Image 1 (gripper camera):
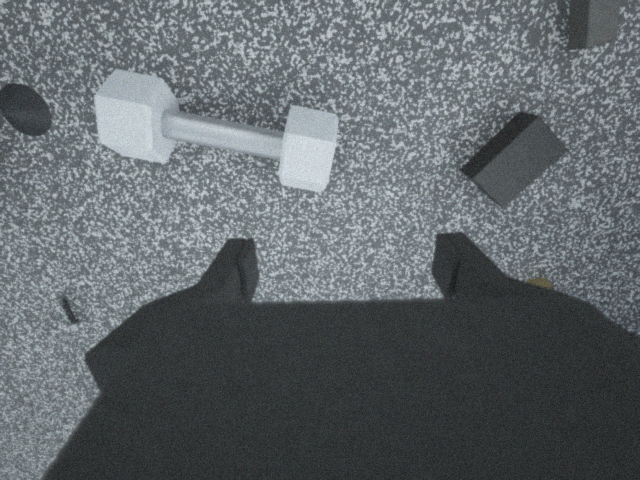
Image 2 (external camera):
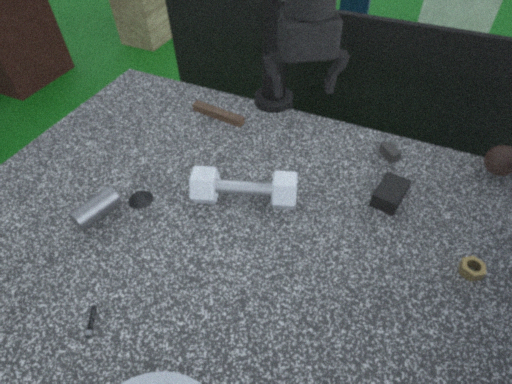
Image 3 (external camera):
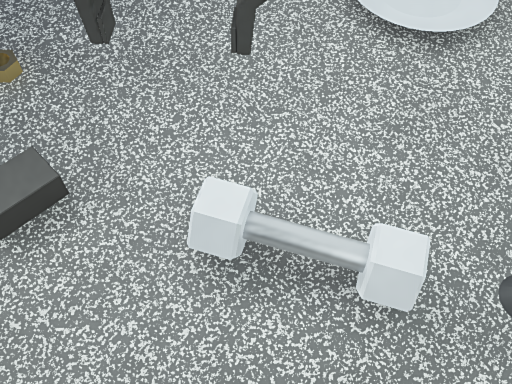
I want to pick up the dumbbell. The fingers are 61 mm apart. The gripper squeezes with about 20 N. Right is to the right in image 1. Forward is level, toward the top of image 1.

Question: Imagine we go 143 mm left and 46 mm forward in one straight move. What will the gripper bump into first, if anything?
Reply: Nothing
